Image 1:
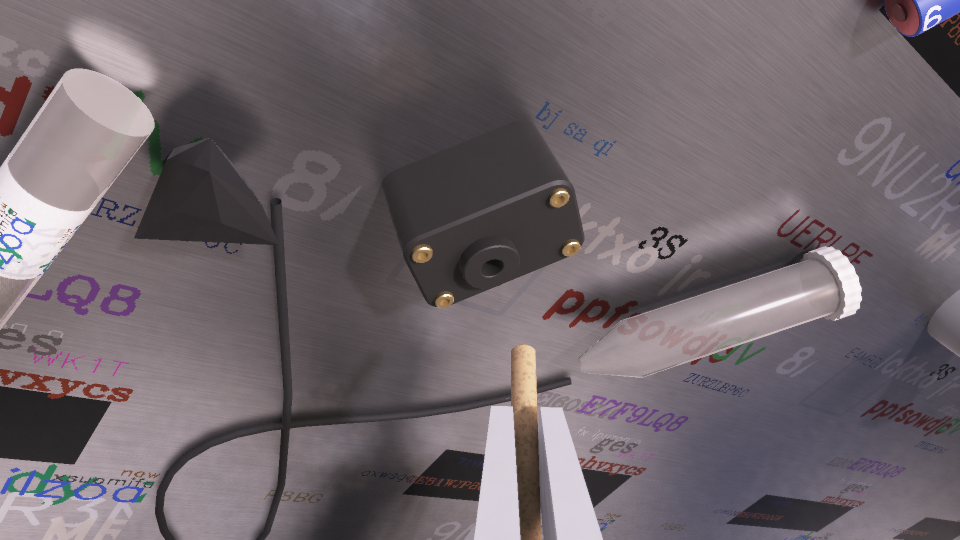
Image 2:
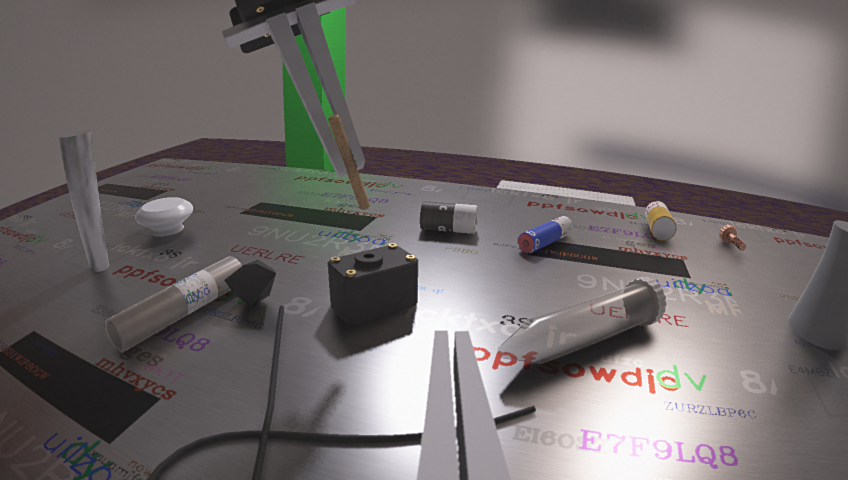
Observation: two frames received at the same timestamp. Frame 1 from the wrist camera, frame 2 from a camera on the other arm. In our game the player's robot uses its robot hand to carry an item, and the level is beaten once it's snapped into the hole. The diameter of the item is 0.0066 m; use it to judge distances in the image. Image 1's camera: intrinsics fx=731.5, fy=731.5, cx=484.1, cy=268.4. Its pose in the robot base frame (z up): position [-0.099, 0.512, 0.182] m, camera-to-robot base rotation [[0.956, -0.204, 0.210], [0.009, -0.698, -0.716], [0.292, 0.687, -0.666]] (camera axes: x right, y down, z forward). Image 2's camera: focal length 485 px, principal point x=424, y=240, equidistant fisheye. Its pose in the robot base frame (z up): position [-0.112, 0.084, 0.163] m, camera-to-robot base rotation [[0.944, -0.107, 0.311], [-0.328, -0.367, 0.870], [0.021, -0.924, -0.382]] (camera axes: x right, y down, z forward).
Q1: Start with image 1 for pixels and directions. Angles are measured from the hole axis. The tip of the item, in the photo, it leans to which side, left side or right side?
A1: right

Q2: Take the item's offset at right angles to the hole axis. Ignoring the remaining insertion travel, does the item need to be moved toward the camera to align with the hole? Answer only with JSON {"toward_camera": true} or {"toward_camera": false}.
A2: {"toward_camera": false}

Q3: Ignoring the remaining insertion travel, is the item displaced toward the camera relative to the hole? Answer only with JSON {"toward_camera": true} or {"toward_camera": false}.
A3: {"toward_camera": true}

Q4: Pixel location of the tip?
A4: x=523, y=348

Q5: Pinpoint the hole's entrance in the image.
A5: x=492, y=268

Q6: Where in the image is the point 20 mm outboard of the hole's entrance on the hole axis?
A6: x=513, y=317

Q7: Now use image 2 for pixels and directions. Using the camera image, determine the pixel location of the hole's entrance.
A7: x=368, y=255

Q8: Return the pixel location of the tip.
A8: x=365, y=207

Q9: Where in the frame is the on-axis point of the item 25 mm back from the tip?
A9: x=352, y=171

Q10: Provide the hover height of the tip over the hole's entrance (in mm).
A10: 31.7

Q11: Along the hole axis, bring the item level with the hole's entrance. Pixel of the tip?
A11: x=366, y=255

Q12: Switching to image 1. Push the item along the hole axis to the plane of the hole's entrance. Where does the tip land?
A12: x=488, y=267

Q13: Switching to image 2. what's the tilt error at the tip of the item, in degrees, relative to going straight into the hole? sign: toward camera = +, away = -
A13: -8°

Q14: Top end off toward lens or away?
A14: toward
